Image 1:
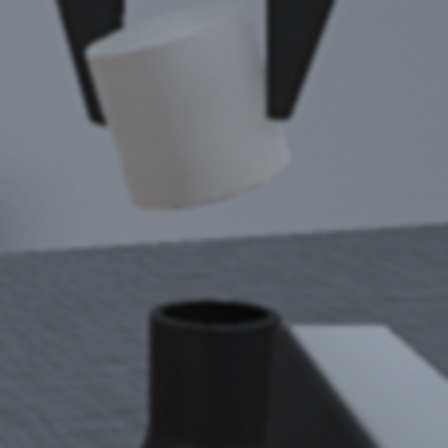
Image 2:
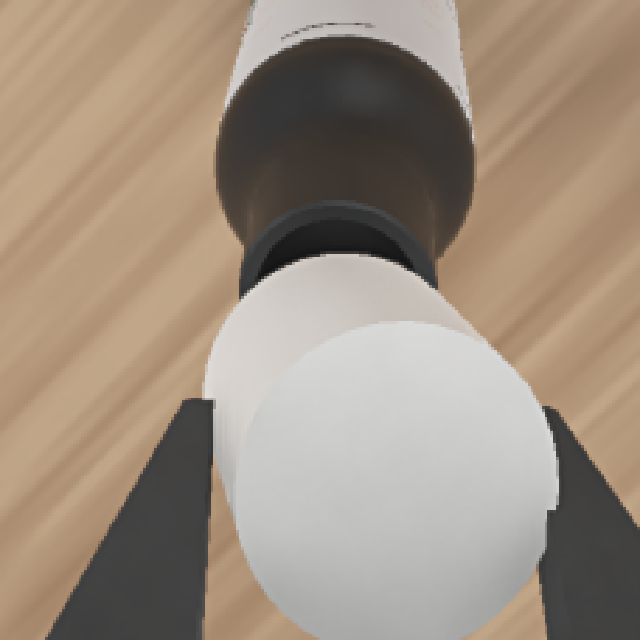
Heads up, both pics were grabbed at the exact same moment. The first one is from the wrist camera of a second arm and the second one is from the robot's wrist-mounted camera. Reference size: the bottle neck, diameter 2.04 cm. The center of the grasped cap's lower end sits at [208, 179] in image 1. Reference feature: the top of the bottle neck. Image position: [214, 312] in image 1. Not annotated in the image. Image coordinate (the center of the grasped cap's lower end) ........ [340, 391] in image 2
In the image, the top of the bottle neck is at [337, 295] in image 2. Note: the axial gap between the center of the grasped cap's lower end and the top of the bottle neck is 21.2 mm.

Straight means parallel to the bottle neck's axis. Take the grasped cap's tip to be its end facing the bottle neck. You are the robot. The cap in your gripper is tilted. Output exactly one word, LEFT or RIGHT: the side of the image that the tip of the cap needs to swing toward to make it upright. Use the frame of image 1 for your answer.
LEFT

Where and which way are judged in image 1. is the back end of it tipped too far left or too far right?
left

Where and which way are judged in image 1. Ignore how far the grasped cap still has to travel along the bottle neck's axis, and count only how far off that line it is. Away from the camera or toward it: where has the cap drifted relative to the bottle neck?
Toward it

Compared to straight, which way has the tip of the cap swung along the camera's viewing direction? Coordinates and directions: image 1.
Away from the camera

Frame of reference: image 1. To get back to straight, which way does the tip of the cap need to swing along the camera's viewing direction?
Toward the camera

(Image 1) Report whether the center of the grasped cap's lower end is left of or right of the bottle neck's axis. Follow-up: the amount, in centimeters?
0.13 cm left

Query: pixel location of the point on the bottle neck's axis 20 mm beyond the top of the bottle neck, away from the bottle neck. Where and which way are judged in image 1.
[216, 186]

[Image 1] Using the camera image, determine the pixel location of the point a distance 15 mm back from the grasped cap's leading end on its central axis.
[182, 86]

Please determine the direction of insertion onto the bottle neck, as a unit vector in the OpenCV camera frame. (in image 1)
[0.02, 0.99, 0.17]

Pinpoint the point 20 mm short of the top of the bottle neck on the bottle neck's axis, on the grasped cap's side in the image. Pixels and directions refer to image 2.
[331, 401]

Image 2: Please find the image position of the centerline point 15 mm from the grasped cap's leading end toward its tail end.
[373, 447]

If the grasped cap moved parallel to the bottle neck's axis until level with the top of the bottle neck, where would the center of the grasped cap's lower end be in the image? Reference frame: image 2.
[345, 280]

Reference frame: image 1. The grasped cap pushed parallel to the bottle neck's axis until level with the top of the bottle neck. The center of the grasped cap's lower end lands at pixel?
[206, 314]

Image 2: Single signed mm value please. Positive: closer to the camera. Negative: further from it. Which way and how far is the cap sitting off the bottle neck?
1.7

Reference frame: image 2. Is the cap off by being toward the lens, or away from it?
Toward the lens, 1.7 mm.
